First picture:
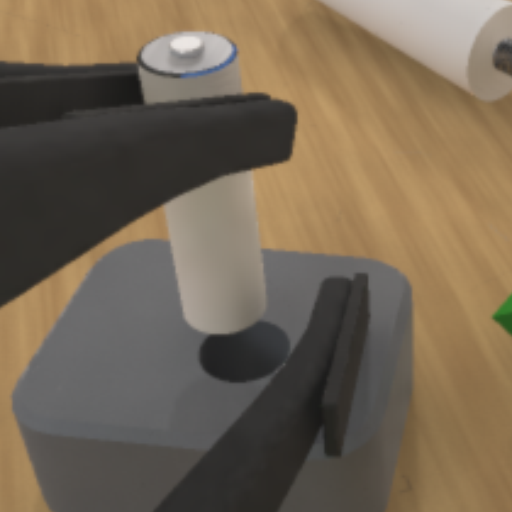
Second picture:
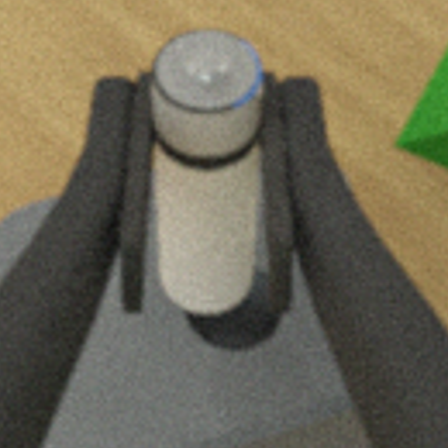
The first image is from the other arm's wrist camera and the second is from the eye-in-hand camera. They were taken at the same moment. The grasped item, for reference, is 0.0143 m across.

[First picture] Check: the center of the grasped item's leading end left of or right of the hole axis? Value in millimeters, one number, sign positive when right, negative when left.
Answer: -2.1

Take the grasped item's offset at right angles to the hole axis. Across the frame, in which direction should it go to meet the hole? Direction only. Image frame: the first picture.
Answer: right

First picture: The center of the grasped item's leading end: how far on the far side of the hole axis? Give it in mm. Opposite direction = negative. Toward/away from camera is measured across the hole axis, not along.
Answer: 4.2

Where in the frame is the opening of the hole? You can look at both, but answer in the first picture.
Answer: (244, 350)

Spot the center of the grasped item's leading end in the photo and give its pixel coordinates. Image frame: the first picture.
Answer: (225, 307)

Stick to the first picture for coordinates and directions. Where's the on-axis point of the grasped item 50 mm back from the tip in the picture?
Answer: (187, 51)

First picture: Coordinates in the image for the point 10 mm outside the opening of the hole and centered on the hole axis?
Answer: (238, 307)

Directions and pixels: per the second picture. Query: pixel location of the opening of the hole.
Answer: (234, 305)

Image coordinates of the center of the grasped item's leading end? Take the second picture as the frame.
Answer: (206, 273)

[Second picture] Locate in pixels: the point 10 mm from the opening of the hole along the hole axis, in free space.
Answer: (234, 272)

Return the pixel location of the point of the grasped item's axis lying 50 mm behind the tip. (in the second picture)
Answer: (206, 68)

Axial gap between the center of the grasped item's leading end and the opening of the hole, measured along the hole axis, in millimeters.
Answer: 6.8 mm

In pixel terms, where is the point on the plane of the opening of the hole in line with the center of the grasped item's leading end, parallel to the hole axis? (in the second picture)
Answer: (207, 295)

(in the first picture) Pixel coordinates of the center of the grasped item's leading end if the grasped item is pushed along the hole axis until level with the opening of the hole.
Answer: (230, 336)
